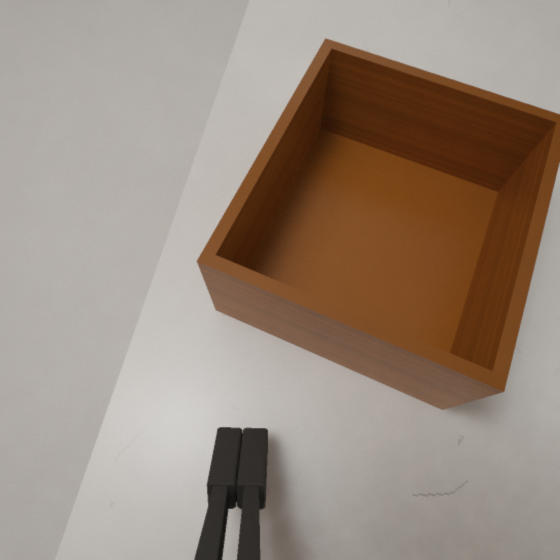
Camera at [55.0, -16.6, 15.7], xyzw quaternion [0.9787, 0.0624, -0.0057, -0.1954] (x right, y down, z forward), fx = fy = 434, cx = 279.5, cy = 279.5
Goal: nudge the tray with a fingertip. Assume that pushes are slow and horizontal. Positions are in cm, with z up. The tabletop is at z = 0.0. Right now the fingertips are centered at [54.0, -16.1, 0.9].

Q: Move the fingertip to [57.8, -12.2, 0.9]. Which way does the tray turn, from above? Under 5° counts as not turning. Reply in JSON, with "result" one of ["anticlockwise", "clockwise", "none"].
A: {"result": "anticlockwise"}

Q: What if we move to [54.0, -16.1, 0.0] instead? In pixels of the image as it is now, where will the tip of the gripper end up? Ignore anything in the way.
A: [244, 440]

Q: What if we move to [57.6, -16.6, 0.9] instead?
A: [356, 472]

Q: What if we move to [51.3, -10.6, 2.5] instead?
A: [186, 252]

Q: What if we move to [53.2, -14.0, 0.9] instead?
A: [230, 370]
